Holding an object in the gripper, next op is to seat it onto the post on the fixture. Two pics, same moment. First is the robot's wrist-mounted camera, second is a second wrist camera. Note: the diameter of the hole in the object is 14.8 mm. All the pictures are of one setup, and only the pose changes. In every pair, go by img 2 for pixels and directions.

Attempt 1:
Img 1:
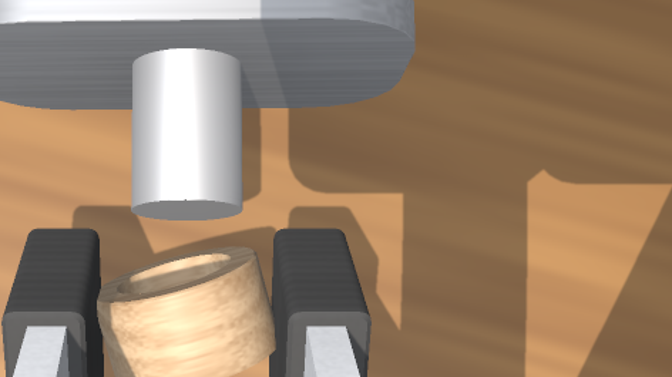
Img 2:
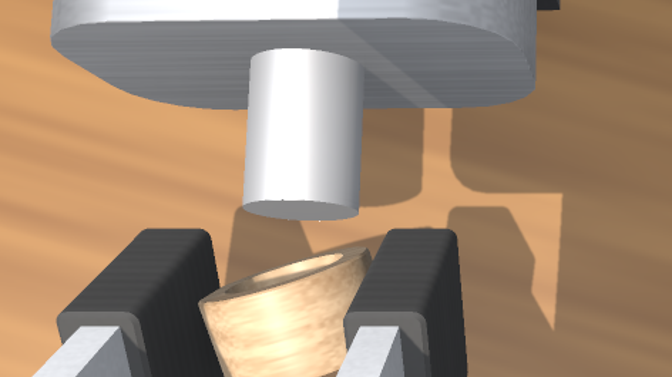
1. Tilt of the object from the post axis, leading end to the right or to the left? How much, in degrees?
left, 21 deg
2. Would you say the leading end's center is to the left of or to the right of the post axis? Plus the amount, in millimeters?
left, 1.7 mm
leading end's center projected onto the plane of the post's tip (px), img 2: [287, 210]
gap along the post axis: 8.0 mm

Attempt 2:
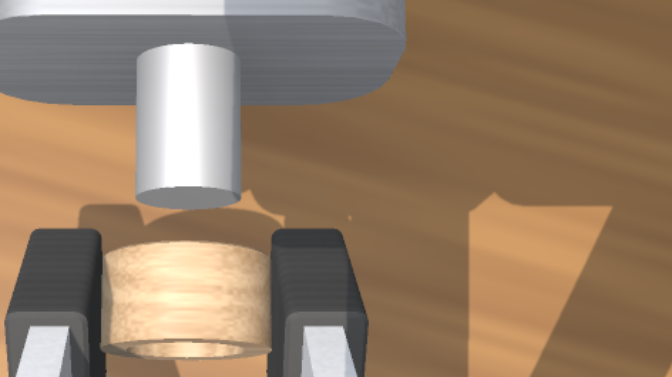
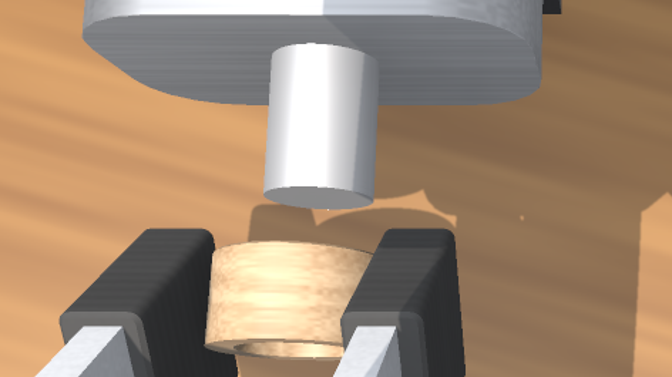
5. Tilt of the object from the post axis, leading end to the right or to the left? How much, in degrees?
right, 1 deg
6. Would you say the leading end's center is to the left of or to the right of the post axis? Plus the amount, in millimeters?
left, 1.6 mm
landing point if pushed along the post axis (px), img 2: [306, 190]
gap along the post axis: 8.9 mm

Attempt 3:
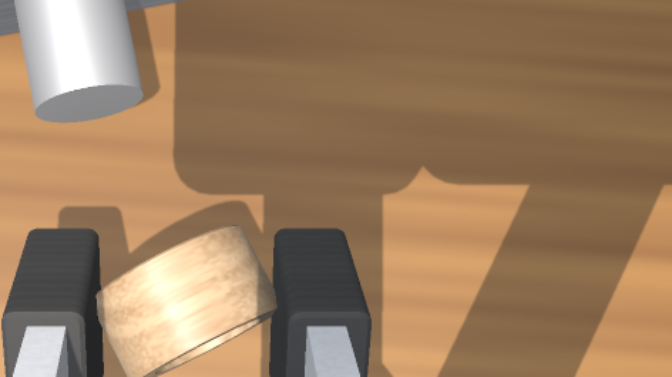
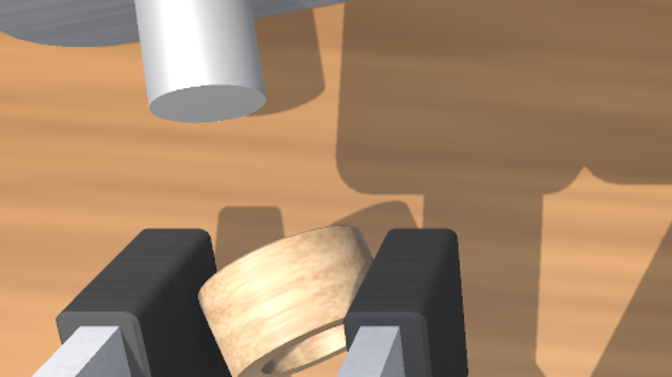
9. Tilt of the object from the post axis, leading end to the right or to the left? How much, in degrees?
left, 15 deg
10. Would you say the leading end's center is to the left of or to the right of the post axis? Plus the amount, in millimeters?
right, 5.7 mm
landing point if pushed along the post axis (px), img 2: [255, 99]
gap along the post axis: 22.0 mm
